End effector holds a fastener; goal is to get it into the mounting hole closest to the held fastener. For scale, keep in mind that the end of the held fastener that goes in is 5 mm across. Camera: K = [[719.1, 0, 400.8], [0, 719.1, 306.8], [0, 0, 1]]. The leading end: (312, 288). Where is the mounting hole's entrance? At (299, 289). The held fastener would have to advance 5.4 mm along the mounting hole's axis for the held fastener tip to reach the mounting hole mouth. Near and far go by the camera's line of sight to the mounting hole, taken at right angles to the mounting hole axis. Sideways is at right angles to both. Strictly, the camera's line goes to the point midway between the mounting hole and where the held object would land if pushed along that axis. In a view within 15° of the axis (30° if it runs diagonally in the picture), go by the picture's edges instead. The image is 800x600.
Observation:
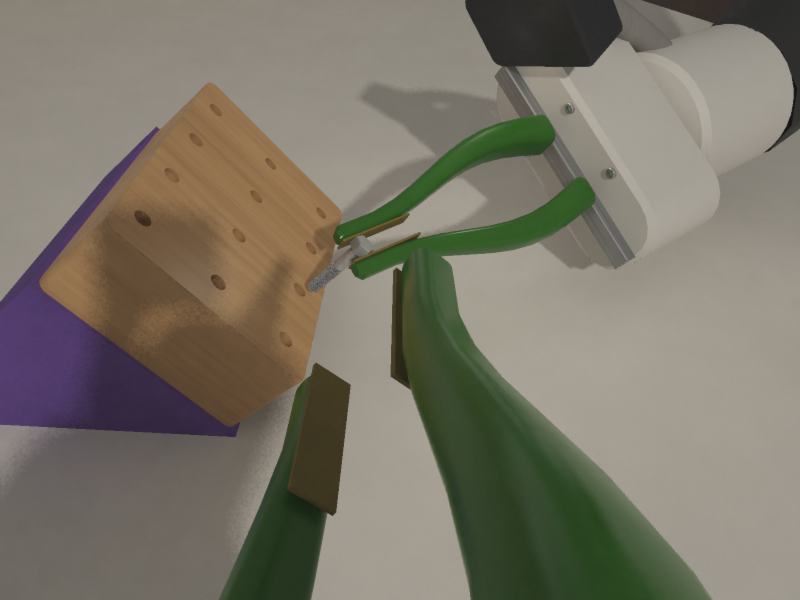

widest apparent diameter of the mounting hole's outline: 16 px
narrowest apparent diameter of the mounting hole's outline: 8 px
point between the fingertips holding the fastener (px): (345, 254)
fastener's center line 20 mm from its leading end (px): (347, 258)
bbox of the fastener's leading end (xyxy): [307, 283, 316, 293]
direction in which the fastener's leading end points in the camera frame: [-0.73, 0.55, 0.41]
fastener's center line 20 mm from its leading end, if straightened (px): (349, 261)
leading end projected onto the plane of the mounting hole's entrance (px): (302, 295)
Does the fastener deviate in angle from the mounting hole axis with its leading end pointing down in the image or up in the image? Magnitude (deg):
4° down
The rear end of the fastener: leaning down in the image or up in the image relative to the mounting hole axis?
up
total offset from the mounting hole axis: 3 mm
